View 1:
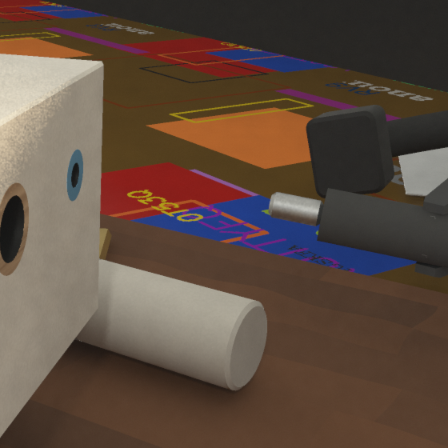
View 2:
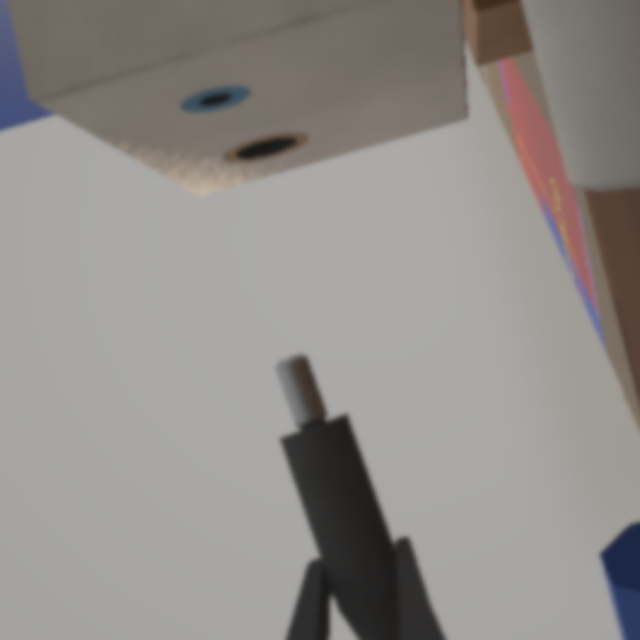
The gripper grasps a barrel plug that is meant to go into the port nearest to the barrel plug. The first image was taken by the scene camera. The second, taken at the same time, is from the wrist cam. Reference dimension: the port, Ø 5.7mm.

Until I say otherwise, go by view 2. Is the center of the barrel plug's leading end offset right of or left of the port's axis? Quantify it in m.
right, 0.0016 m
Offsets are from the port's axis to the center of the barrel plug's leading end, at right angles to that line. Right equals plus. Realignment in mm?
-1.6 mm
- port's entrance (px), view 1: (75, 175)
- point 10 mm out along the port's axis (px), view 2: (229, 157)
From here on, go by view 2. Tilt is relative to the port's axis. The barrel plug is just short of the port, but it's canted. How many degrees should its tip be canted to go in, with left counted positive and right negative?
-5°
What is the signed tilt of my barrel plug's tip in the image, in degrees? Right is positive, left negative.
-5°
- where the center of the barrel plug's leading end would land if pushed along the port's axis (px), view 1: (75, 182)
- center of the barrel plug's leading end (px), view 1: (270, 203)
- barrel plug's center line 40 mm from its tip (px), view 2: (378, 610)
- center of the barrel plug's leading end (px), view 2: (289, 357)
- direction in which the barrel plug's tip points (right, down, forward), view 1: [-0.95, -0.20, 0.25]
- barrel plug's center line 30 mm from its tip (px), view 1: (416, 233)
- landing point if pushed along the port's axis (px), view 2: (225, 96)
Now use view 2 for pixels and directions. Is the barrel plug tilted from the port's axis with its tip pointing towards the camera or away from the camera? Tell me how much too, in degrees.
away, 1°
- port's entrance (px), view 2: (215, 99)
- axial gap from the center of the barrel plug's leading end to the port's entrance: 0.0435 m
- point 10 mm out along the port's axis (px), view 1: (118, 179)
